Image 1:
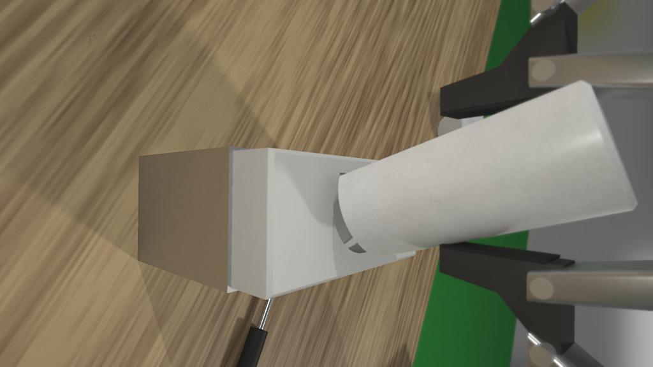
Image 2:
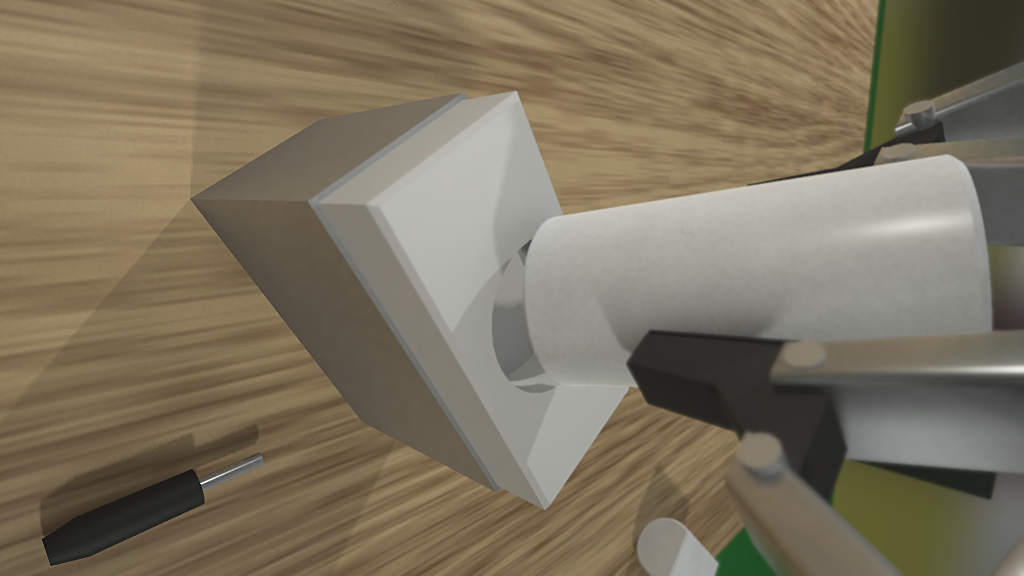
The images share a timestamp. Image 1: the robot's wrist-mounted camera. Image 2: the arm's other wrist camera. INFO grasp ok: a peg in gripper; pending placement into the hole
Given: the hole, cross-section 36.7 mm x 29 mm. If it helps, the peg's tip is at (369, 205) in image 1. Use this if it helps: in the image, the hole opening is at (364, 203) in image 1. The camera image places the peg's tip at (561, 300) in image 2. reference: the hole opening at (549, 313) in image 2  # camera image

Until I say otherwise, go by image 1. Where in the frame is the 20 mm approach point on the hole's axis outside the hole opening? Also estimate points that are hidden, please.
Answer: (414, 205)
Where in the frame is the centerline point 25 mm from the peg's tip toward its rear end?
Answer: (436, 185)
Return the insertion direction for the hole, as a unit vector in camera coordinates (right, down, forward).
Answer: [-0.75, -0.01, 0.66]
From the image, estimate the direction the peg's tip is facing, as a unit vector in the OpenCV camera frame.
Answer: [-0.72, 0.28, 0.64]
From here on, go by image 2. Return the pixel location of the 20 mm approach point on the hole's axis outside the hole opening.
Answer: (625, 328)
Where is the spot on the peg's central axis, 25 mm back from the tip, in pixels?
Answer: (679, 292)
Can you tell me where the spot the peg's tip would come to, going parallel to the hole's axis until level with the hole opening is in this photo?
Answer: (541, 297)
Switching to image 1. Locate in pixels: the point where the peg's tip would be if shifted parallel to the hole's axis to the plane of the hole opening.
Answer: (356, 204)
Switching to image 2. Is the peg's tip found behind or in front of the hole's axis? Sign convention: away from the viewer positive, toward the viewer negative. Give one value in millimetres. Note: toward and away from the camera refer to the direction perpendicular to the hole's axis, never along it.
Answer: -4.0
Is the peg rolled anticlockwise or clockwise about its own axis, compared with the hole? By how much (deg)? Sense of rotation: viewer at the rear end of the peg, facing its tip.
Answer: 1° anticlockwise
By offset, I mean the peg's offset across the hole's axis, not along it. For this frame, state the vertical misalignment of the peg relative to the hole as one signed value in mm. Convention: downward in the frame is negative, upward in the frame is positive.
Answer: +3.2 mm
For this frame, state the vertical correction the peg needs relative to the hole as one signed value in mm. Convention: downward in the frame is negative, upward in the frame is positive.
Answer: -3.2 mm
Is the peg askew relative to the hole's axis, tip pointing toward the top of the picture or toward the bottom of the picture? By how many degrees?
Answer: 13° down
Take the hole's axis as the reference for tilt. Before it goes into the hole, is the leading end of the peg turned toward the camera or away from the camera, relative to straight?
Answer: toward
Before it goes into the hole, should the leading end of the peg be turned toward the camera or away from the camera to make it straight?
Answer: away
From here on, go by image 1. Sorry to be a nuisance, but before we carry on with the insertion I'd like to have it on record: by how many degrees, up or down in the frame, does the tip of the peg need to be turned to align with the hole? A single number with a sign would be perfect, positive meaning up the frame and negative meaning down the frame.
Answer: +17°
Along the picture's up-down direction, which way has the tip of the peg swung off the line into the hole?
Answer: Downward
